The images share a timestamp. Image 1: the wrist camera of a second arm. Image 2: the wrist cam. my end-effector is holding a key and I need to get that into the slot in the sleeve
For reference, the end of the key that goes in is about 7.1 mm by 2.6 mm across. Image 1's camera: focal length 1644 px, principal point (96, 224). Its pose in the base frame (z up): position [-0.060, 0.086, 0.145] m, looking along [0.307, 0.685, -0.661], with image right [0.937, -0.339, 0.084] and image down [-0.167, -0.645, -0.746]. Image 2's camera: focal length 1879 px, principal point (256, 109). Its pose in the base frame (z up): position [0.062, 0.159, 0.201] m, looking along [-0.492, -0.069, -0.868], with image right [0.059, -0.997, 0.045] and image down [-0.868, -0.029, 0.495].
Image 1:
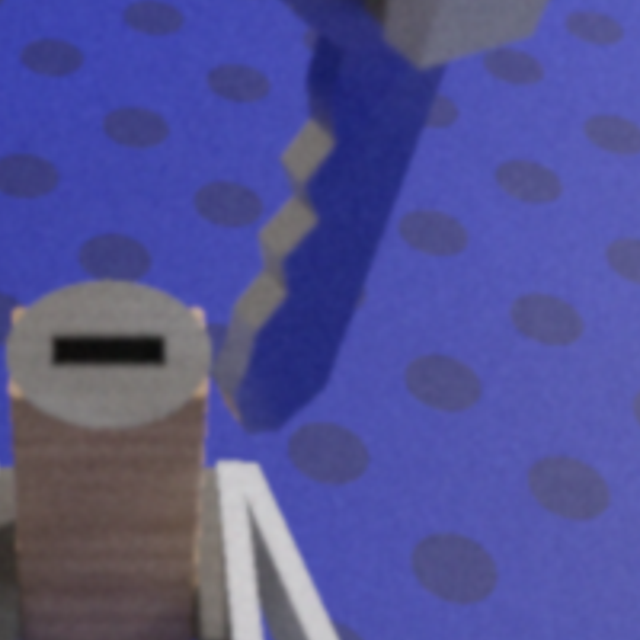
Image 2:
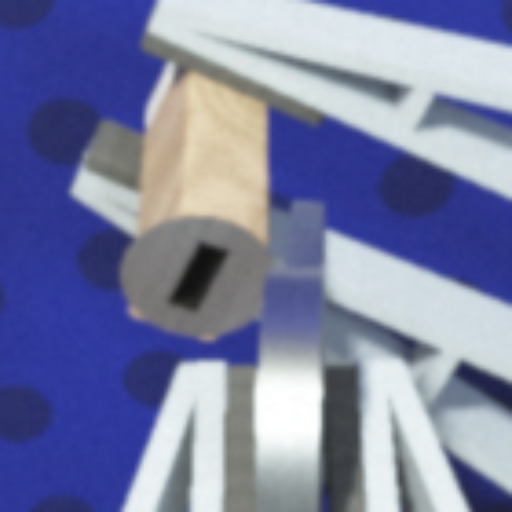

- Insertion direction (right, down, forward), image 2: [0.00, -0.56, 0.83]
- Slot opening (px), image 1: (108, 351)
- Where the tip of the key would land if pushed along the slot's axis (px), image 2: (309, 225)
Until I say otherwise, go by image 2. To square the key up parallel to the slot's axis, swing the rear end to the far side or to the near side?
Far side
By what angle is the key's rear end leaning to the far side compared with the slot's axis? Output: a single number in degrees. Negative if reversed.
-15
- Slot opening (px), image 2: (198, 277)
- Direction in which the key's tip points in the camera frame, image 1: [-0.22, 0.83, 0.51]
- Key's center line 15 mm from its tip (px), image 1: (324, 213)
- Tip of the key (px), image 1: (252, 419)
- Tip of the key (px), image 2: (309, 229)
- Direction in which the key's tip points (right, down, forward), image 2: [0.05, -0.32, 0.95]
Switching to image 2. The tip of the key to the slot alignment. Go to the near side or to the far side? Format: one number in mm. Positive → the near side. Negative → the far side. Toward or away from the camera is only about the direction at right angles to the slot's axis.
-5.5
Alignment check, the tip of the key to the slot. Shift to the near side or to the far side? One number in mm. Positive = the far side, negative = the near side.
5.5
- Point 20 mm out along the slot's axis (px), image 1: (110, 98)
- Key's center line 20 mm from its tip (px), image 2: (302, 332)
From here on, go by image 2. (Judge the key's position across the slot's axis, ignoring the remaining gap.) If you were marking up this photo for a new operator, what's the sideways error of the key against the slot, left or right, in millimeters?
Right, 9.3 mm
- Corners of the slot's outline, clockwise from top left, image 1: (51, 335), (165, 335), (166, 366), (50, 366)
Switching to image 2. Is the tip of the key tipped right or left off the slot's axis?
Right
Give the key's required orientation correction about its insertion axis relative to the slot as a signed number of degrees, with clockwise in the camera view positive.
25°
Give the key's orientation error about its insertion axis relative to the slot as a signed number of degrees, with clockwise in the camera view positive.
-25°
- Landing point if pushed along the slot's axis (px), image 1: (251, 425)
